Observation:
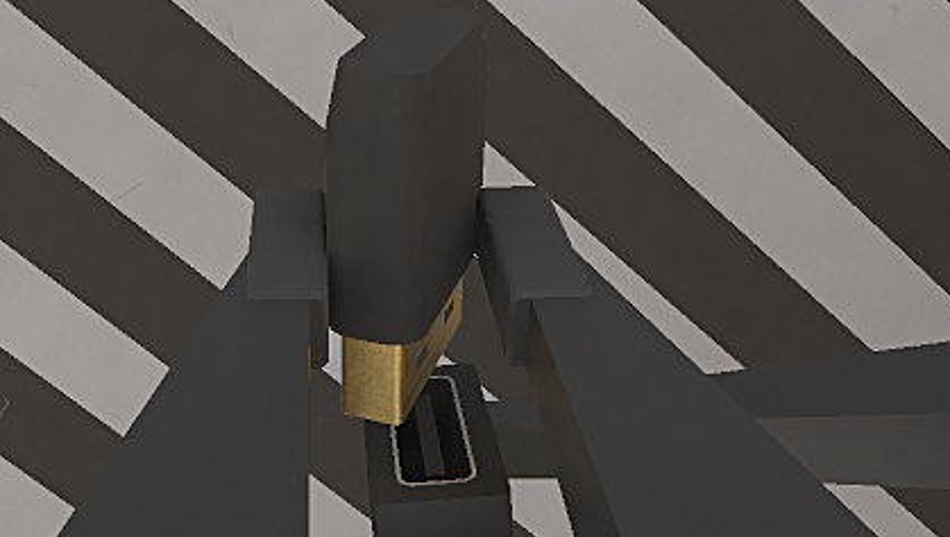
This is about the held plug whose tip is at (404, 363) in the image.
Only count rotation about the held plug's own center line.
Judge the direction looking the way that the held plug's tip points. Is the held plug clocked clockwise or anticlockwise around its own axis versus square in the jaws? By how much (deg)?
Clockwise, 22°
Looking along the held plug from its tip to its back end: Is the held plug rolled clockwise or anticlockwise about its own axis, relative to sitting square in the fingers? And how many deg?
Anticlockwise, 22°
